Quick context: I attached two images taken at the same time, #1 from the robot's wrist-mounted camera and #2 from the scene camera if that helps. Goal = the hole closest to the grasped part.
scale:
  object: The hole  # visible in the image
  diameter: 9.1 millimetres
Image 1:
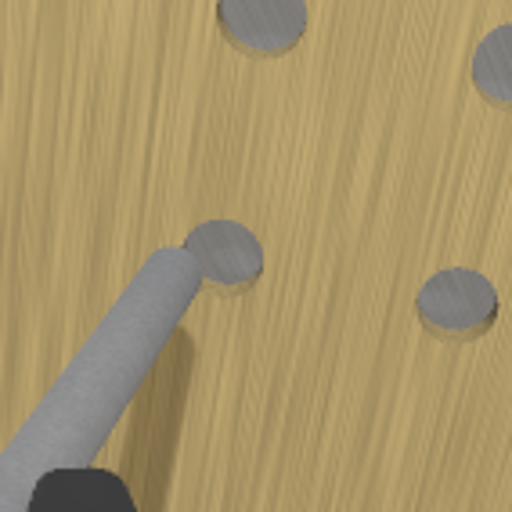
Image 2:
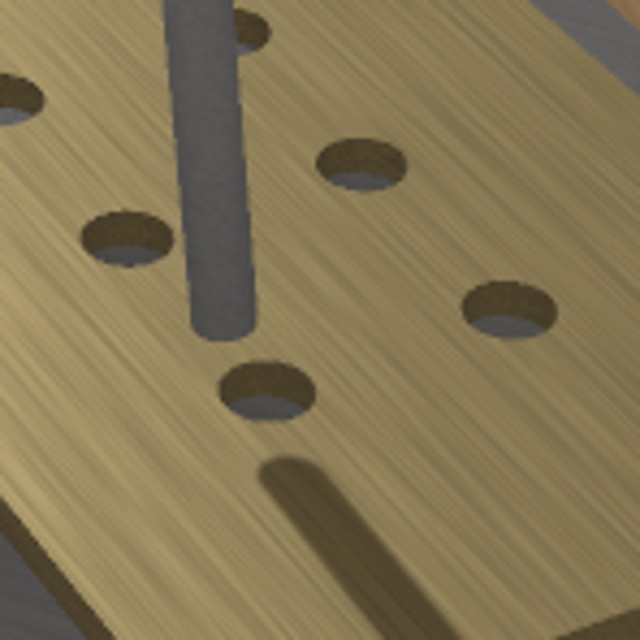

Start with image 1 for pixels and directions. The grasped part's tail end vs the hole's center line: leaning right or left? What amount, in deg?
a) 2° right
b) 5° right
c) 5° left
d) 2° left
c
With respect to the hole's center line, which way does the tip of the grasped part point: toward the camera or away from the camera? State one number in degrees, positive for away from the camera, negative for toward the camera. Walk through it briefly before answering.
Tip at (173, 274)
50 mm back along its center line: (46, 460)
If it were straight, that would be at (90, 511)
The difference has a component of 33.6 px toward the camera
At about 11.02 px/mm, that's 33.6 / 11.02 = 3.0 mm
Its tail end leans asin(3.0 / 50) = 3° that way, so its tip points away from the camera
So: 3
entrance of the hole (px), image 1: (222, 259)
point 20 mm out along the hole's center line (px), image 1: (201, 332)
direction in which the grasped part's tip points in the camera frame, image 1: [0.10, -0.47, 0.88]
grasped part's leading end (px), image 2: (224, 322)
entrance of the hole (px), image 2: (267, 391)
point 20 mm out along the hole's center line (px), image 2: (276, 216)
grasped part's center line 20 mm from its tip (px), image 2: (208, 138)
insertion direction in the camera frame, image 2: [0.01, 0.80, 0.60]
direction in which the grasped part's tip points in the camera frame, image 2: [0.11, 0.81, 0.57]
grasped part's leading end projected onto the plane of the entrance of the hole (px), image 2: (221, 399)
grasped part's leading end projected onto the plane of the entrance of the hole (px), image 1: (184, 244)
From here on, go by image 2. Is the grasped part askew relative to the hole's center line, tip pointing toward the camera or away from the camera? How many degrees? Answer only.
1° toward
